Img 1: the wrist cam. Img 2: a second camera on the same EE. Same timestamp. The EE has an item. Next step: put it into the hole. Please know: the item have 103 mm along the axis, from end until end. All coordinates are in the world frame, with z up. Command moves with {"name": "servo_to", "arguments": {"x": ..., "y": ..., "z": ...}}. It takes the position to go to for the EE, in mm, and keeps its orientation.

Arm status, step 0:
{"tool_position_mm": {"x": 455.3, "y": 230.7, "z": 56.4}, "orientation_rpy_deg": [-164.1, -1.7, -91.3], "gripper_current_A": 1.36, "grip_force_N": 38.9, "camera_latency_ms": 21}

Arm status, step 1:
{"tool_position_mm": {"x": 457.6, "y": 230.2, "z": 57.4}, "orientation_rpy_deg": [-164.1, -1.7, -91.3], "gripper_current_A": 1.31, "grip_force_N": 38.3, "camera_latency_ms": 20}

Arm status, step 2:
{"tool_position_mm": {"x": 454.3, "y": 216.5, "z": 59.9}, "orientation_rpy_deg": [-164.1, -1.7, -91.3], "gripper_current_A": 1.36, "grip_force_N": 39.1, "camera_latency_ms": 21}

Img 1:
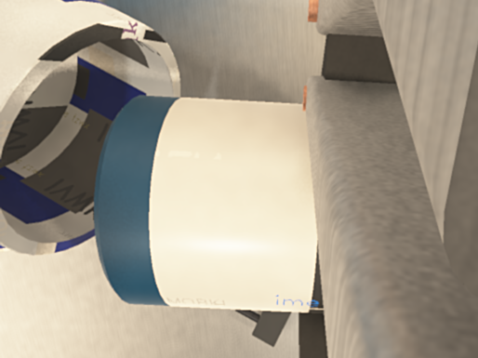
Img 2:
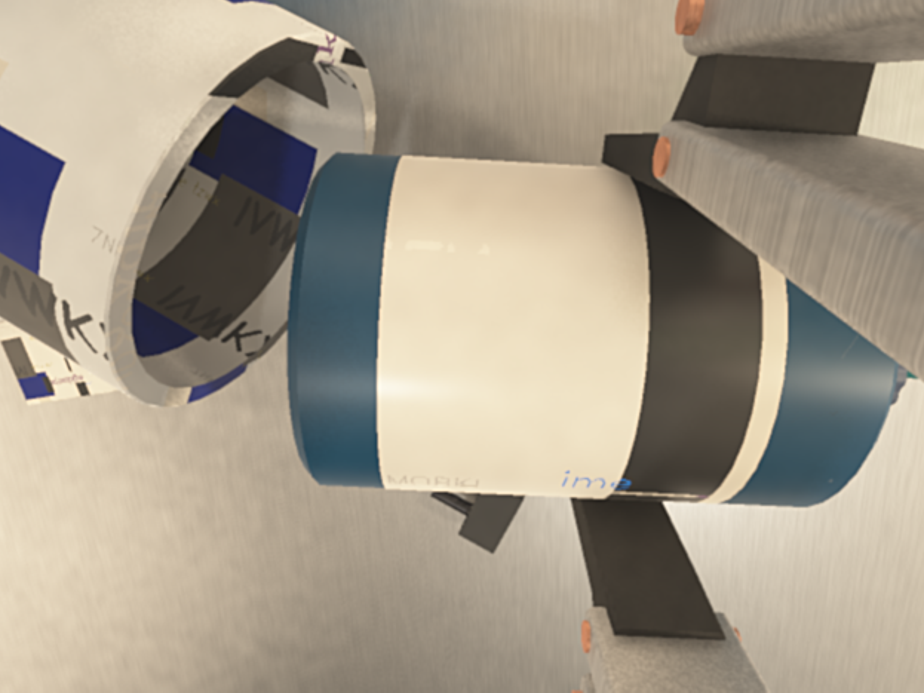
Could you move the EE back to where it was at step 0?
{"name": "servo_to", "arguments": {"x": 455.3, "y": 230.7, "z": 56.4}}
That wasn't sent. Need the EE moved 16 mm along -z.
{"name": "servo_to", "arguments": {"x": 454.3, "y": 216.5, "z": 43.9}}
